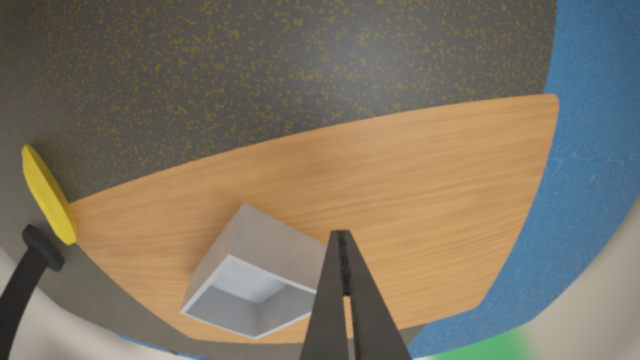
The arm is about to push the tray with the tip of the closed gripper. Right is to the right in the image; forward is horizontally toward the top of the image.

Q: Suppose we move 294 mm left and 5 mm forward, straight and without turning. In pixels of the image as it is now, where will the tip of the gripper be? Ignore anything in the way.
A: (25, 207)

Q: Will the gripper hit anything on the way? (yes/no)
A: no
